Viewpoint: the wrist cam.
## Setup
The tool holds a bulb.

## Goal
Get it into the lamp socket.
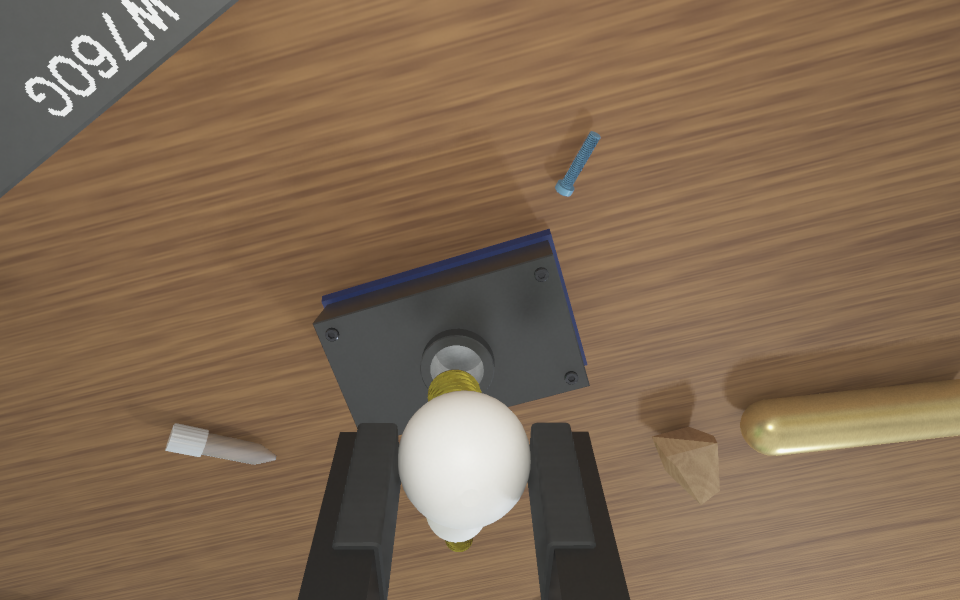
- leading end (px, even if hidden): [453, 392]
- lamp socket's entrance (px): [457, 370]
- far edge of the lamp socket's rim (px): [453, 393]
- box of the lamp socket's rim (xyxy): [430, 345, 483, 393]
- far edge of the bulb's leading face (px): [451, 414]
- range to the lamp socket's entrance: 20.4 cm
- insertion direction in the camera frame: [0.04, -0.32, 0.95]
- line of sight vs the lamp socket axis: 26°
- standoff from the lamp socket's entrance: 16.8 mm
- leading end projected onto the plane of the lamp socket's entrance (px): [457, 369]
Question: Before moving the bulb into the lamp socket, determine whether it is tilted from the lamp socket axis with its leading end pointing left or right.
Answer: left
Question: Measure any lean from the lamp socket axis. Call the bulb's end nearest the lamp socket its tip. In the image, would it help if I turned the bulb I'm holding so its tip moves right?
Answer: Yes
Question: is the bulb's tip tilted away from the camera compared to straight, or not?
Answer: yes
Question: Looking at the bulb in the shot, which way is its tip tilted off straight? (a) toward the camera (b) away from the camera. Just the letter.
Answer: b
